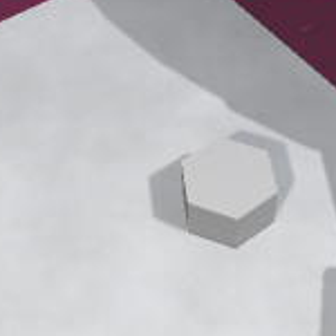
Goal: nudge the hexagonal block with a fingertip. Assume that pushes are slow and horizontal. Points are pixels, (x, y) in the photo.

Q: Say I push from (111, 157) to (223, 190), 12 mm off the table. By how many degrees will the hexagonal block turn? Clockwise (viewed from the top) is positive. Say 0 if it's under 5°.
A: 0
